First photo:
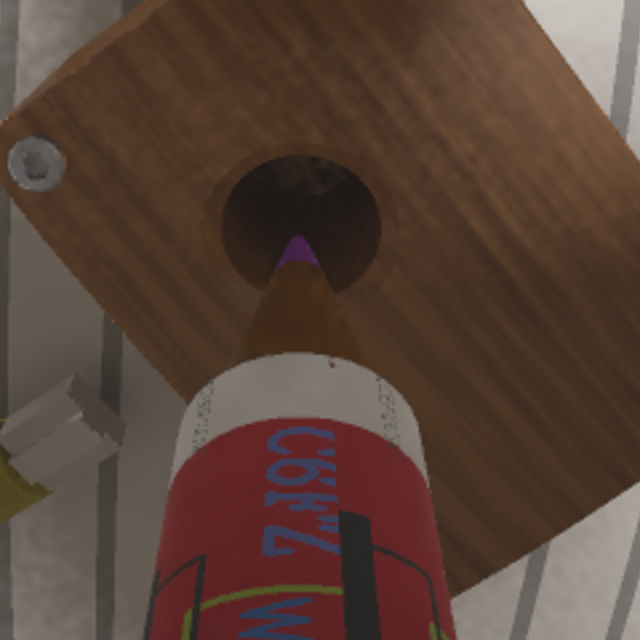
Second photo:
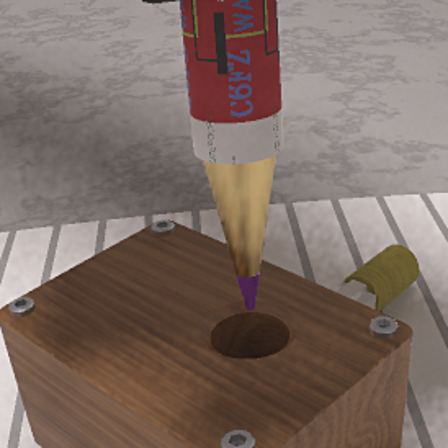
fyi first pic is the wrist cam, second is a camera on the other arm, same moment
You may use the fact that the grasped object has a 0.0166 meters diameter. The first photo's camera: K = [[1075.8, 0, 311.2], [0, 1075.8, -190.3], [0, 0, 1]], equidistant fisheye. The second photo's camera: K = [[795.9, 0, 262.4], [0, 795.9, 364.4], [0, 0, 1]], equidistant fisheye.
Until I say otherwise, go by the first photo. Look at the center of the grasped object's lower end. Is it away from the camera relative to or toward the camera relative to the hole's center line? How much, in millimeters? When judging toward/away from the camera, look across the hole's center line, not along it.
Toward, 1.7 mm
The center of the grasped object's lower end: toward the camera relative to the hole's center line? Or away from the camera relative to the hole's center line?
Toward
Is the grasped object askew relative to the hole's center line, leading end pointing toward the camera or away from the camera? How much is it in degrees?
Toward, 4°
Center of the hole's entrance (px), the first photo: [300, 236]
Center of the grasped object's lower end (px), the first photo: [298, 243]
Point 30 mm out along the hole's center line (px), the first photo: [300, 372]
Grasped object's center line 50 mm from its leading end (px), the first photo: [299, 597]
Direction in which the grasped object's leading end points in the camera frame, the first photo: [-0.01, -0.04, 1.00]
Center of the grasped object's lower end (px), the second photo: [250, 308]
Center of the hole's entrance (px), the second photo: [249, 328]
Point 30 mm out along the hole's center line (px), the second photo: [241, 202]
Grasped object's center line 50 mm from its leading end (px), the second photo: [233, 69]
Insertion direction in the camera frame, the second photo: [0.04, 0.77, 0.63]
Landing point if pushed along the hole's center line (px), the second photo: [251, 332]
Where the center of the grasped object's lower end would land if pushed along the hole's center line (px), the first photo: [298, 221]
